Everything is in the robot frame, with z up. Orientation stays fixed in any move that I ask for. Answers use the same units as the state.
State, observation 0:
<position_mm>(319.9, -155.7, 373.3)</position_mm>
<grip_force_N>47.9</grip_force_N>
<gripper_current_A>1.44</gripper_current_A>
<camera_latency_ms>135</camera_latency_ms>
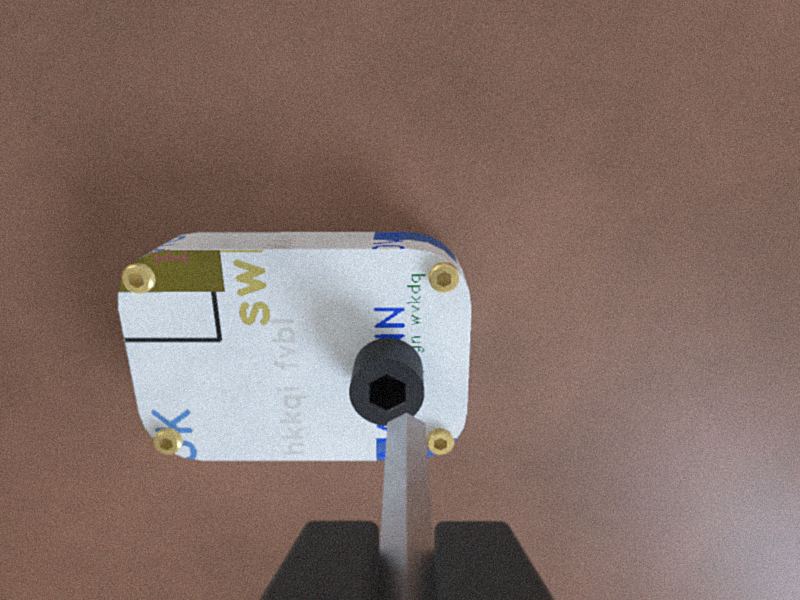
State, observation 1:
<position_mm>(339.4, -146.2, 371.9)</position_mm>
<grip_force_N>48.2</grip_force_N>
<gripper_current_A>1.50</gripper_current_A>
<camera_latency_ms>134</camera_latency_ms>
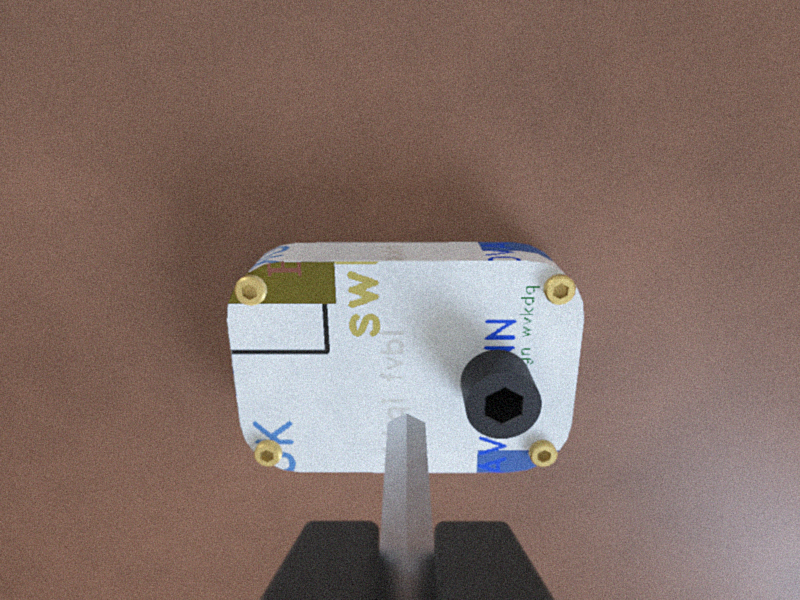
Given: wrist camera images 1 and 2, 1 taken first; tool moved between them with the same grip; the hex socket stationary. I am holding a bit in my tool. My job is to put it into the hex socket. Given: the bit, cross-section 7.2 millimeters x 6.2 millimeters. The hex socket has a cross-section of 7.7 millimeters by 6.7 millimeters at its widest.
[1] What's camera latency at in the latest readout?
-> 134 ms
